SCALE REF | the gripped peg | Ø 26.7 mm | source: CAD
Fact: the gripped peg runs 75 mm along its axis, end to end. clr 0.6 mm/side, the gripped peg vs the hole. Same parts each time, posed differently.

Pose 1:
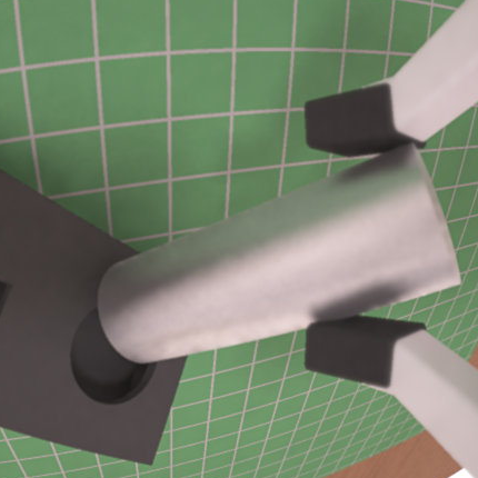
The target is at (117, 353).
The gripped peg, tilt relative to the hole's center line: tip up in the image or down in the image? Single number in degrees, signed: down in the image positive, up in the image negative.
16

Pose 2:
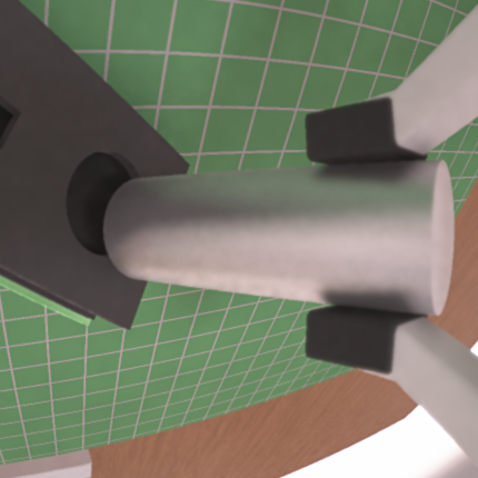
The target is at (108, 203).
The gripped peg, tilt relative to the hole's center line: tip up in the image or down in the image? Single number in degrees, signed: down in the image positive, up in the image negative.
1
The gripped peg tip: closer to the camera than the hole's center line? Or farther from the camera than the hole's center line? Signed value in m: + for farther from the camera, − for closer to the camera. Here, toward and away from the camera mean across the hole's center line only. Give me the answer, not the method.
0.0062

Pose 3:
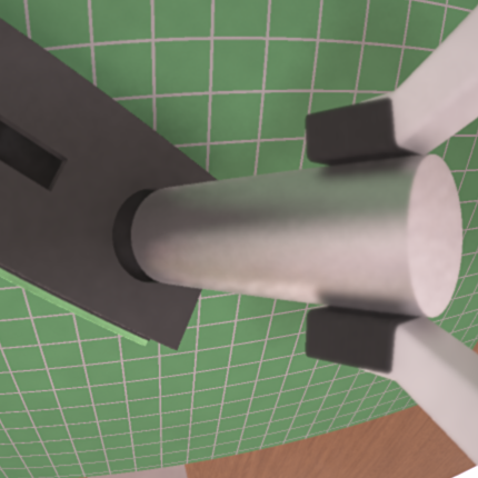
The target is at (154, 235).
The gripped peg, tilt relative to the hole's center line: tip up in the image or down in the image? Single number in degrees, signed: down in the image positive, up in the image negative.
0
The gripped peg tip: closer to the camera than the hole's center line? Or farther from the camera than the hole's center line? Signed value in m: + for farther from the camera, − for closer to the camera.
0.0000

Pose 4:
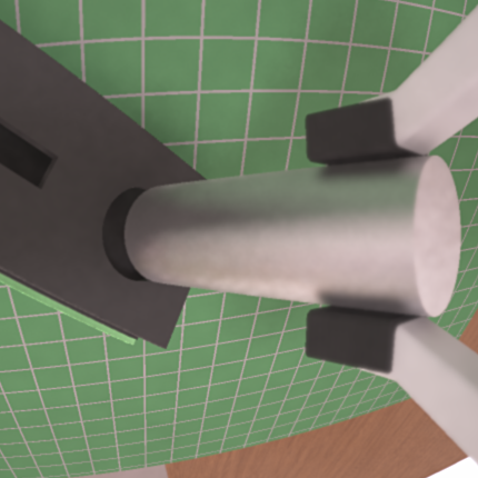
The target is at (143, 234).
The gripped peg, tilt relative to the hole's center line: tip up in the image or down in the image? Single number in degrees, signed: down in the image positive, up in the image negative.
0
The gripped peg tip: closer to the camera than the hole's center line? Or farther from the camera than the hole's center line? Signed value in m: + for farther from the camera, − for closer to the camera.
-0.0002

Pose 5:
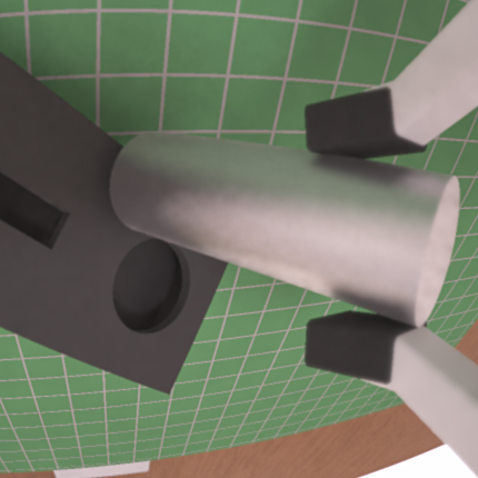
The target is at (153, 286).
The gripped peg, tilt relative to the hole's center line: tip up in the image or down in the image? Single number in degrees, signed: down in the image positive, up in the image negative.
-7
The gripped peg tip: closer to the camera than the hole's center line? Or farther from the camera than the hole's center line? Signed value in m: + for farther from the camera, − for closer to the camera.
-0.0105

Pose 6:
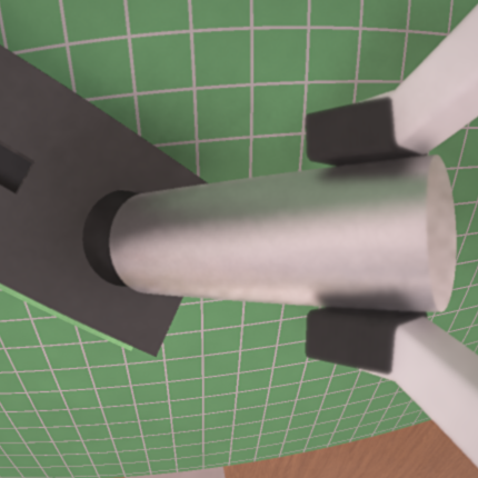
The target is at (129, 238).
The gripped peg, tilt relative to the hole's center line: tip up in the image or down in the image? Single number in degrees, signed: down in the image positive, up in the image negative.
2
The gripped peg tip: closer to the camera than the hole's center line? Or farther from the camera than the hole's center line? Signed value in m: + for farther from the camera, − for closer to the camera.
0.0016

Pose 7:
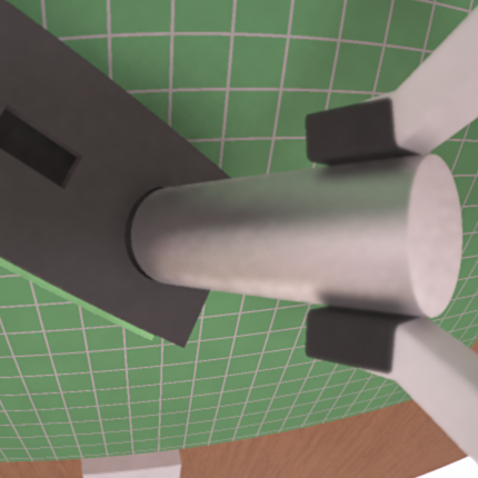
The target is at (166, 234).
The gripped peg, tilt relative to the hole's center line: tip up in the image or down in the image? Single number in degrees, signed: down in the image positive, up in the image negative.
4
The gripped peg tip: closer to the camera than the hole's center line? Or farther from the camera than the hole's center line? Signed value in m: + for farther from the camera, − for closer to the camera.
-0.0023

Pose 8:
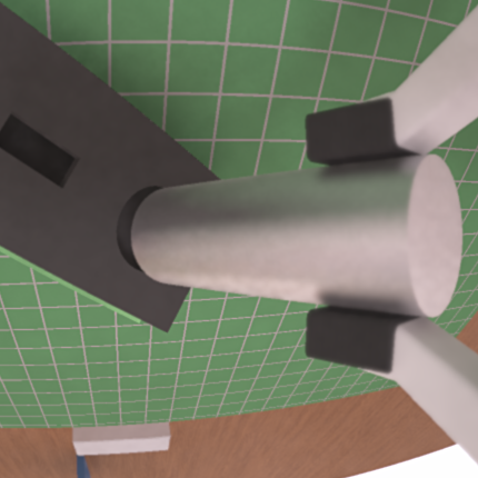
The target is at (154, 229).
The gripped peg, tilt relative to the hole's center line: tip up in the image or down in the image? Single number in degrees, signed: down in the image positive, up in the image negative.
8
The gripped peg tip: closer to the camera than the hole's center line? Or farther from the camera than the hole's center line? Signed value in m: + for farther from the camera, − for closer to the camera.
-0.0064
